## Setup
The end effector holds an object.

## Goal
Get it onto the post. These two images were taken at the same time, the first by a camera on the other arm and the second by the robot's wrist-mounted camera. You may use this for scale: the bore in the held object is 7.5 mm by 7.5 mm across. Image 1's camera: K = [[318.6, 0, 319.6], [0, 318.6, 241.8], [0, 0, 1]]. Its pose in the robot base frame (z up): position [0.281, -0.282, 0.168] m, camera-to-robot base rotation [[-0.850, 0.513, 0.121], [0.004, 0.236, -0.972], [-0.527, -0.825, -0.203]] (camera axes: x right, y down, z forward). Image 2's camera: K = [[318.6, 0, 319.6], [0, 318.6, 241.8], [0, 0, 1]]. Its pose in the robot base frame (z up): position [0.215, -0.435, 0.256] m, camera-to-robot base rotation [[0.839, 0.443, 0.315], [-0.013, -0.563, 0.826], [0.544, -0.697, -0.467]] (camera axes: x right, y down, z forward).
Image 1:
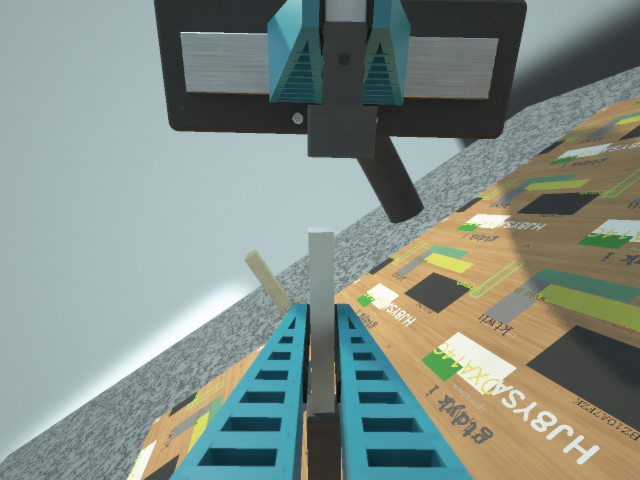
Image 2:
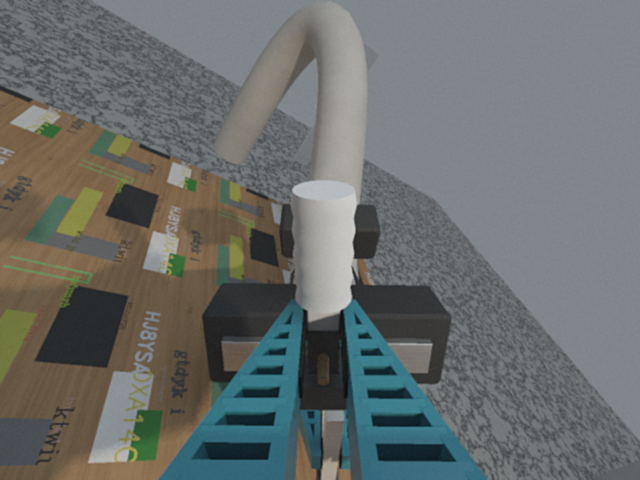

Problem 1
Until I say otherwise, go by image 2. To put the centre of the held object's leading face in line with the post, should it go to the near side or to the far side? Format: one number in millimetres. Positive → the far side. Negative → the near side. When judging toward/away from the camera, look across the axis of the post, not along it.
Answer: 2.8

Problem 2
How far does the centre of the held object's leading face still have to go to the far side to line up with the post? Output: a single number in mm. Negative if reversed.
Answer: 2.8

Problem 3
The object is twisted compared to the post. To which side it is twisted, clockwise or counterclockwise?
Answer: Clockwise

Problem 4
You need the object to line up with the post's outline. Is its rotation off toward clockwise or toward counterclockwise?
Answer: It's off toward clockwise.

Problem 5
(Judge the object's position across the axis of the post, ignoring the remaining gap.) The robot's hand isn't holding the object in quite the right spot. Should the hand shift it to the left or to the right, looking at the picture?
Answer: It should shift it to the right.

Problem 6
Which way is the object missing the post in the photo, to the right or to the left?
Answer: It's missing it to the left.

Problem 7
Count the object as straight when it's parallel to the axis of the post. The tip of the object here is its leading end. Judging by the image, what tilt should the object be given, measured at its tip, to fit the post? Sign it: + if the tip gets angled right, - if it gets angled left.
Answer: -3°

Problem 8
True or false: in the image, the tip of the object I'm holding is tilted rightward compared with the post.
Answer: True

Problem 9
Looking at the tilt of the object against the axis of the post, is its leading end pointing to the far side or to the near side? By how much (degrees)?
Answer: near side, 5°

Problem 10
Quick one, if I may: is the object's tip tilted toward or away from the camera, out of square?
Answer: Toward

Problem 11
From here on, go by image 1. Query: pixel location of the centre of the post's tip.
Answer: (320, 229)

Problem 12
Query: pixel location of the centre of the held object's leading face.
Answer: (339, 155)

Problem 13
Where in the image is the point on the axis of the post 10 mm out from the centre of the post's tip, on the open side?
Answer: (320, 193)

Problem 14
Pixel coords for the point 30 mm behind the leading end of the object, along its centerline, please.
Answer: (344, 26)

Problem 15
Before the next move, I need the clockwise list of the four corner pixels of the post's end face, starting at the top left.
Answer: (308, 227), (332, 227), (334, 232), (308, 232)

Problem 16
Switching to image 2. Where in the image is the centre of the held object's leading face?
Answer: (323, 388)

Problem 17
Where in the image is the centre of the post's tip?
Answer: (334, 412)

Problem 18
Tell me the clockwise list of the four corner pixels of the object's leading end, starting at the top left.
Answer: (301, 369), (345, 369), (348, 411), (298, 410)

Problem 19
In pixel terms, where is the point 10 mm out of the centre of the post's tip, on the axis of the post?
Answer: (336, 398)

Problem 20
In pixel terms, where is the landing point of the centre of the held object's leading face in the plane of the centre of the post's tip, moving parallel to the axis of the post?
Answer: (321, 417)

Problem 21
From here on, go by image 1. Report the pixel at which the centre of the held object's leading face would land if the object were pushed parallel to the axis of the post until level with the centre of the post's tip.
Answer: (339, 227)

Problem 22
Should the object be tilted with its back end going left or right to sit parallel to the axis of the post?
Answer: left
